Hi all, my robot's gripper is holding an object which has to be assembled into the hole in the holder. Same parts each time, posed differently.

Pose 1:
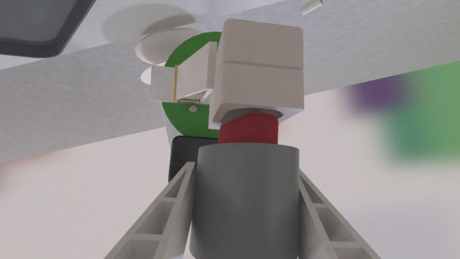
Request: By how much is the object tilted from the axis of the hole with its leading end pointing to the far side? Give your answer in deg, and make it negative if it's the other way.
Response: 1.4
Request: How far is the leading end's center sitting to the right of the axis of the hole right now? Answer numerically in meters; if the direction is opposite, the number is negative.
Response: -0.0003
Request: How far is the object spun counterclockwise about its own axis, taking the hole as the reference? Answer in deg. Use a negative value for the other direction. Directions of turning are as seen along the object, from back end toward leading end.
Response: -12.8
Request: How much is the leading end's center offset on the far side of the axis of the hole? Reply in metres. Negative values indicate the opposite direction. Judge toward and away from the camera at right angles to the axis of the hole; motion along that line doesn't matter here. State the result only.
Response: 0.0002

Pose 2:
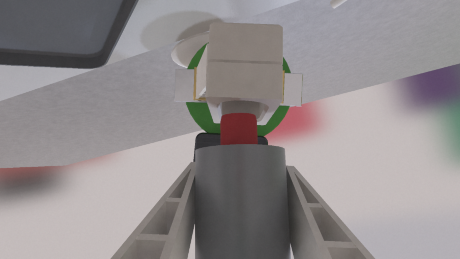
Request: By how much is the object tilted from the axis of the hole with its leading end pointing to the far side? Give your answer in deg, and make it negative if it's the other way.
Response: -0.1
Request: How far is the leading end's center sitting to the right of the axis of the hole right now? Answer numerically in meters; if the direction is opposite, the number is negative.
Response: -0.0006
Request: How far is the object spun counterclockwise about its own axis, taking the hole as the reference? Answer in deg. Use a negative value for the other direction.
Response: 3.7
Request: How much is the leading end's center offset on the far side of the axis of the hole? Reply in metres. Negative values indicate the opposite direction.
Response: -0.0081

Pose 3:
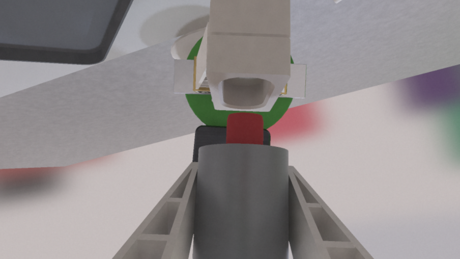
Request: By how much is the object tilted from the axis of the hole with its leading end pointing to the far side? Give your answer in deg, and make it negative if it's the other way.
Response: 0.0
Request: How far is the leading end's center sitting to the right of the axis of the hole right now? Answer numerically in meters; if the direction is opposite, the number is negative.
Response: 0.0000
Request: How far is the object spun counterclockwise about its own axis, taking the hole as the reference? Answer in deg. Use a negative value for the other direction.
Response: 0.0
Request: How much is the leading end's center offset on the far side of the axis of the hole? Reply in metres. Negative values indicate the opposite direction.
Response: 0.0000

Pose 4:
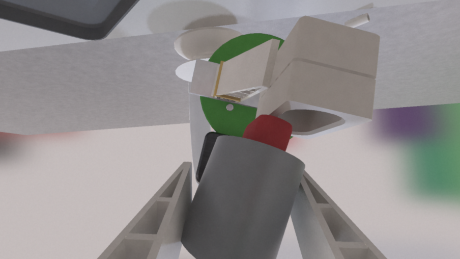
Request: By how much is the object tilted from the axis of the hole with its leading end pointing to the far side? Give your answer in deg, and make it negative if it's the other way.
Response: 2.3
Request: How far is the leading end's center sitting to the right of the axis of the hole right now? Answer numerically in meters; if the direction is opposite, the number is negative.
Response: -0.0104
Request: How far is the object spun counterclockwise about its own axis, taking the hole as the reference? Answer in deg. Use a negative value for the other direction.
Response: -0.9
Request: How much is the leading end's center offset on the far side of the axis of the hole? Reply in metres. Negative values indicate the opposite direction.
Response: 0.0021

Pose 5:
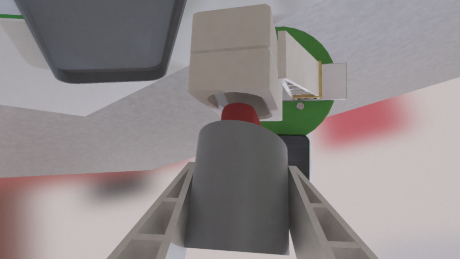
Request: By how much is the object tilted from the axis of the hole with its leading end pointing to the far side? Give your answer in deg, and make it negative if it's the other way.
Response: 14.5
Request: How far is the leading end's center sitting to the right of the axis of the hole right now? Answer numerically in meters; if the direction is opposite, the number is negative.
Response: 0.0010
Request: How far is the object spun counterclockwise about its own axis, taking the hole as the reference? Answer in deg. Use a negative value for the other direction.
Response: 1.4
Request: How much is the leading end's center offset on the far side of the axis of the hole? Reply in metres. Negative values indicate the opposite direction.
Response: 0.0058

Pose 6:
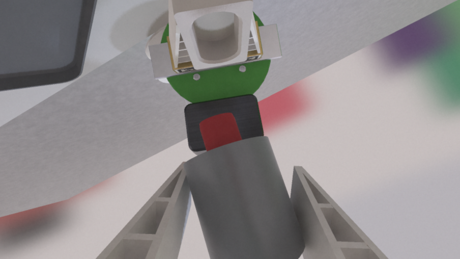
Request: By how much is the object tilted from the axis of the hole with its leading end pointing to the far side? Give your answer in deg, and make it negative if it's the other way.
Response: 1.0
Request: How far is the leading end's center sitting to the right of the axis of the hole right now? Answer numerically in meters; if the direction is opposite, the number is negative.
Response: -0.0052
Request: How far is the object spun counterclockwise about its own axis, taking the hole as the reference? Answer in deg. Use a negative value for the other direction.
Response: -0.6
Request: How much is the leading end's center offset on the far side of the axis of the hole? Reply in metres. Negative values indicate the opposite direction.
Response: -0.0004

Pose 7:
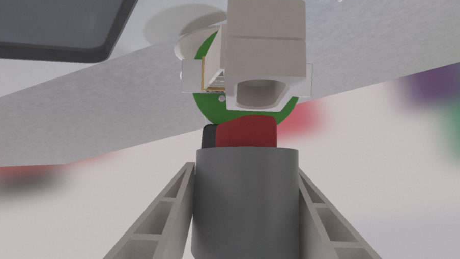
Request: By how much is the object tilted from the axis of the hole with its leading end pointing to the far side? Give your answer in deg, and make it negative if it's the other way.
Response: -0.6
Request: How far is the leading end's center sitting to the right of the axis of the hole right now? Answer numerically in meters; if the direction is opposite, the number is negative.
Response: -0.0048
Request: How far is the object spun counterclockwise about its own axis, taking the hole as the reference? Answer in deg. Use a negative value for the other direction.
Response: -23.4
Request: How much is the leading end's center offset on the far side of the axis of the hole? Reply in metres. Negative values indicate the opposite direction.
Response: -0.0031

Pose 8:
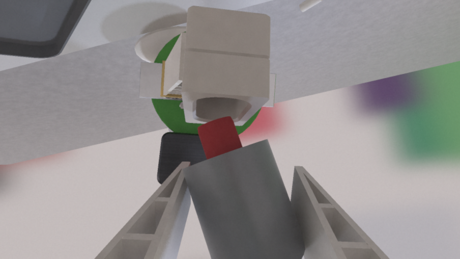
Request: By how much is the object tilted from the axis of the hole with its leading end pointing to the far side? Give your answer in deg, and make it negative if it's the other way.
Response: -2.6
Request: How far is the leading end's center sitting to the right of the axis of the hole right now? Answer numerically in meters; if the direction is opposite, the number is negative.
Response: -0.0009
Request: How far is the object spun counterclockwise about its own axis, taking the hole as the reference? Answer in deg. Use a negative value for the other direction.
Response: 7.7
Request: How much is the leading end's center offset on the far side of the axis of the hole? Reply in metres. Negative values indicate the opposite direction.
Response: 0.0011
